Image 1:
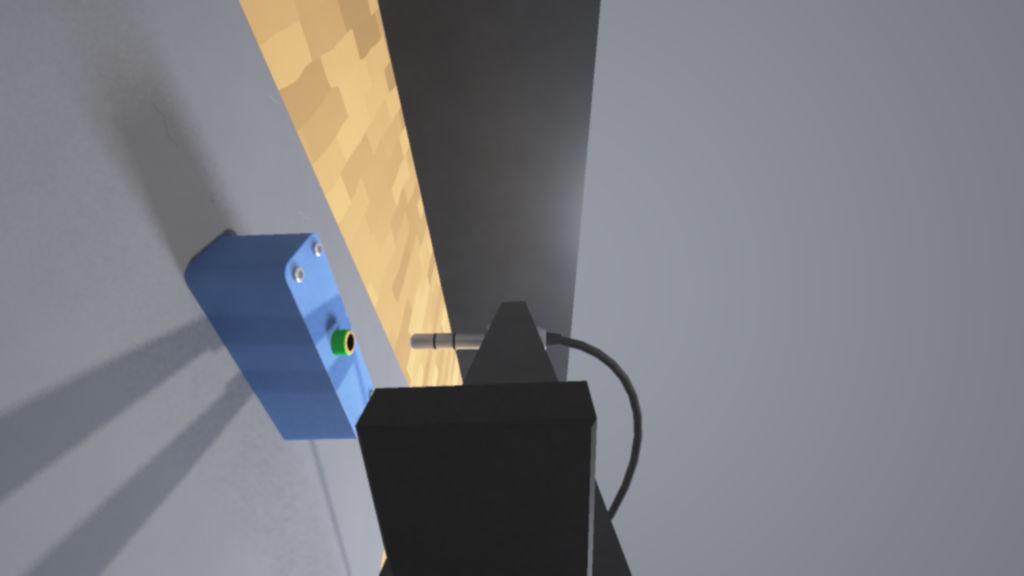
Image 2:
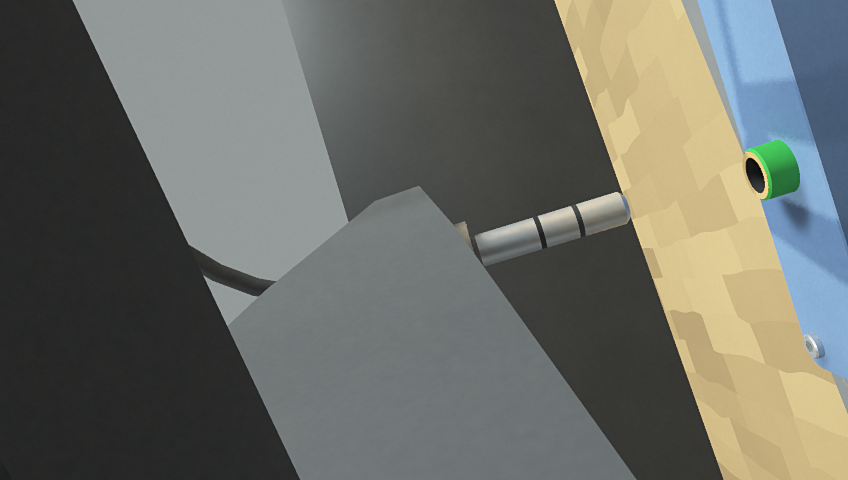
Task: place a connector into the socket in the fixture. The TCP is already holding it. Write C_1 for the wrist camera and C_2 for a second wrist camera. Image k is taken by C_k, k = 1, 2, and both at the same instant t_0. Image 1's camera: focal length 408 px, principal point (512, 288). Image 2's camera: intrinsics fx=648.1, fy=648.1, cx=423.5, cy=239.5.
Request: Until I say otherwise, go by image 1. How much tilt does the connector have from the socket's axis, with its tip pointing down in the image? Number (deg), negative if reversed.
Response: -1
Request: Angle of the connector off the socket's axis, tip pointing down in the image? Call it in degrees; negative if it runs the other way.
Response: -1
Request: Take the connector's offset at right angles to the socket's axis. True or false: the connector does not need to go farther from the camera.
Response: True
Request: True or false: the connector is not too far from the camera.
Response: False
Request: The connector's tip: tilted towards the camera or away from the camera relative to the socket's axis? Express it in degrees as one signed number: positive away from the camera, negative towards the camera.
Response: 0
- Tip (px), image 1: (411, 341)
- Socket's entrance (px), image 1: (350, 342)
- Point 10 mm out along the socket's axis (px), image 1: (375, 341)
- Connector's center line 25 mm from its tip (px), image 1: (475, 340)
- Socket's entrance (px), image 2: (755, 175)
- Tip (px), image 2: (626, 206)
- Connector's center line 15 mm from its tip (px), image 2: (549, 229)
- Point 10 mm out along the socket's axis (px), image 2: (701, 192)
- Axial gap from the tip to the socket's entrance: 23.6 mm
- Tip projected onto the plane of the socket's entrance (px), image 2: (749, 166)
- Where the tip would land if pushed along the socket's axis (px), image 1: (352, 343)
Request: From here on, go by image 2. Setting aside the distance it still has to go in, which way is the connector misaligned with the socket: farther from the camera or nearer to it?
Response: Farther
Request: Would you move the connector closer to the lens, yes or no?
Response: Yes
